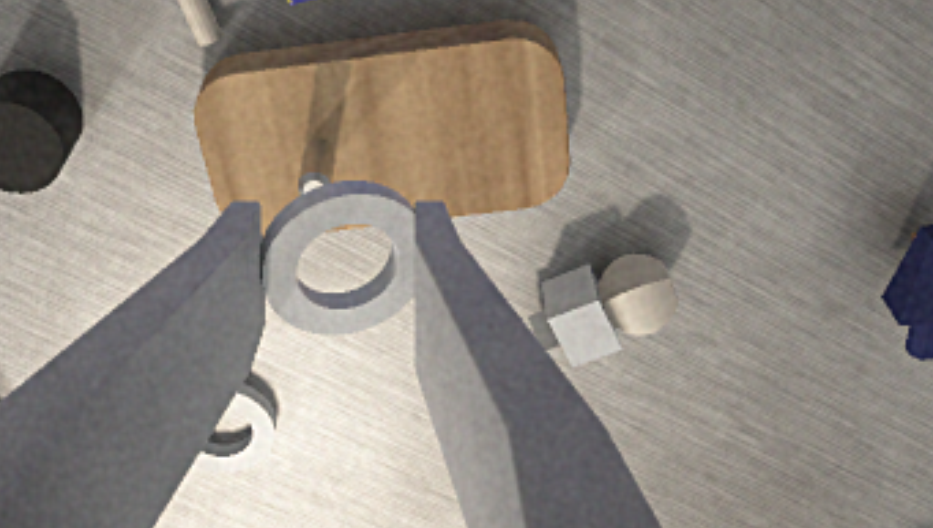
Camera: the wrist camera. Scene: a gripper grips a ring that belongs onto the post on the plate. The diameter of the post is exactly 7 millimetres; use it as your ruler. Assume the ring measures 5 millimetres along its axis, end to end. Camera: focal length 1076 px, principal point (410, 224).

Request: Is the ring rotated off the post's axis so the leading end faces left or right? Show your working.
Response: Leading end at (341, 251)
10 mm back along its center line: (355, 286)
If it were straight, that would be at (338, 285)
The difference has a component of 17.0 px right
At about 5.99 px/mm, that's 17.0 / 5.99 = 2.8 mm
Its rear end leans asin(2.8 / 10) = 16° that way, so its leading end points left
Answer: left
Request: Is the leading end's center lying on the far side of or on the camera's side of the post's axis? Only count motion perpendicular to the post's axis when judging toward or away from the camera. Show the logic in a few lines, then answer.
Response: Leading end at (341, 251), post at (314, 190)
Gap along the axis ≈ 32.5 mm
Pushed straight on, it lands at (350, 162)
Its miss has a component of 32.3 px towards the camera
Scale that way ≈ 4.3 px/mm
Offset = 32.3 / 4.3 = 7.5 mm
Answer: camera's side
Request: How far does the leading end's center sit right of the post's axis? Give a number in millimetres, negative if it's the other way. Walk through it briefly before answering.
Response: Leading end at (341, 251), post at (314, 190)
Gap along the axis ≈ 32.5 mm
Pushed straight on, it lands at (350, 162)
Its miss has a component of 32.6 px right
Scale that way ≈ 4.97 px/mm
Offset = 32.6 / 4.97 = 6.6 mm
Answer: 6.6
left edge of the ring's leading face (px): (257, 255)
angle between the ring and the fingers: 23°
